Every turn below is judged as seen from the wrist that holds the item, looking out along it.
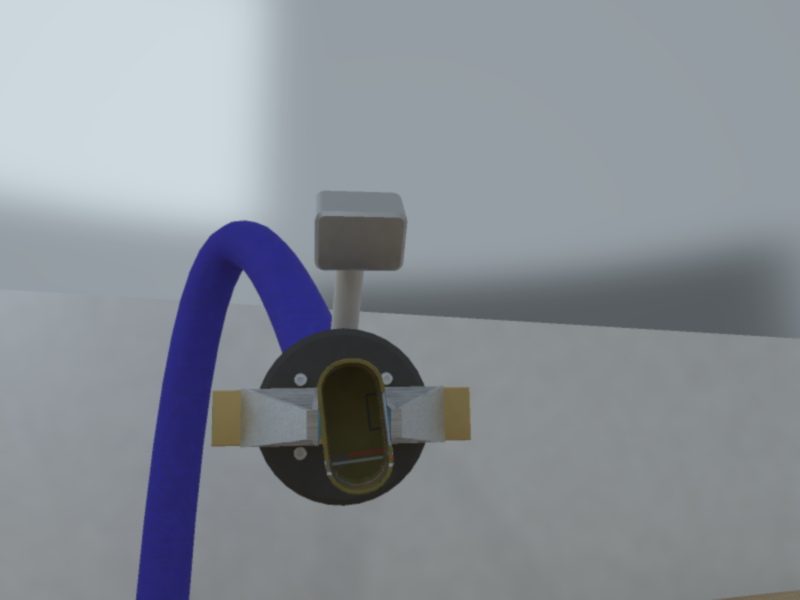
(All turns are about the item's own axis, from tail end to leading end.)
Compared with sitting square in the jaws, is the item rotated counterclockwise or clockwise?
clockwise
